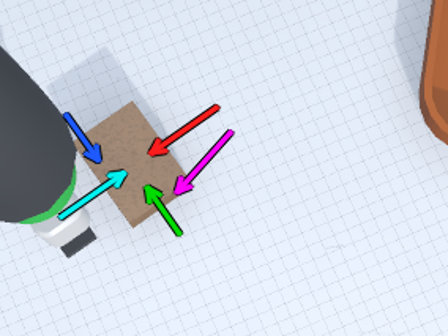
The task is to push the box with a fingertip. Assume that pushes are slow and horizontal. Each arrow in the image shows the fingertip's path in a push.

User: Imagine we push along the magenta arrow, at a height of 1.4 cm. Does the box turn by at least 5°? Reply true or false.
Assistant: true
